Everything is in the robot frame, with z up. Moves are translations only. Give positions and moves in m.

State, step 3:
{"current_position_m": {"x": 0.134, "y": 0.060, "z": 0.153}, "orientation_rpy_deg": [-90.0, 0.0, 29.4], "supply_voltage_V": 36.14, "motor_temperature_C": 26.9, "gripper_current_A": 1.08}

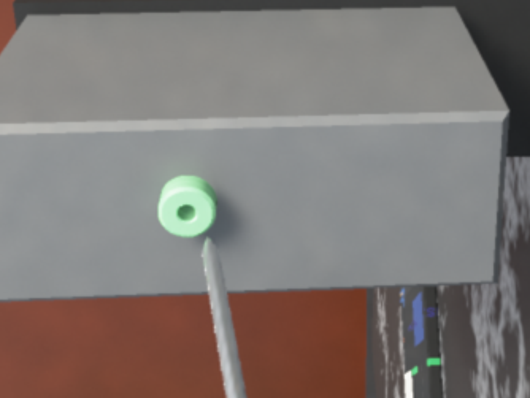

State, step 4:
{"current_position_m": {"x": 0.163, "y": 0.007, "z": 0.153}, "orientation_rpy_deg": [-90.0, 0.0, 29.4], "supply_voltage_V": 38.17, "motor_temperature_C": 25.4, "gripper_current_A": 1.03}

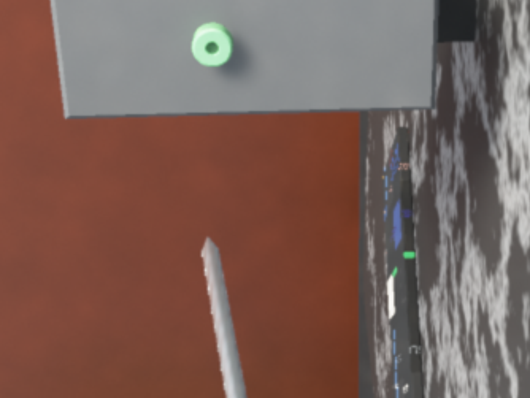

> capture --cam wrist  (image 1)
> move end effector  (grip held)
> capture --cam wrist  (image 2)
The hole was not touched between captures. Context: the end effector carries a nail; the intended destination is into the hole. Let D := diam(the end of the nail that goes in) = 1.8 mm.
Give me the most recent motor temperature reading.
25.4 C
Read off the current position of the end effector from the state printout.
{"x": 0.163, "y": 0.007, "z": 0.153}
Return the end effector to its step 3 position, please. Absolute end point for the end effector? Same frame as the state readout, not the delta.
{"x": 0.134, "y": 0.060, "z": 0.153}
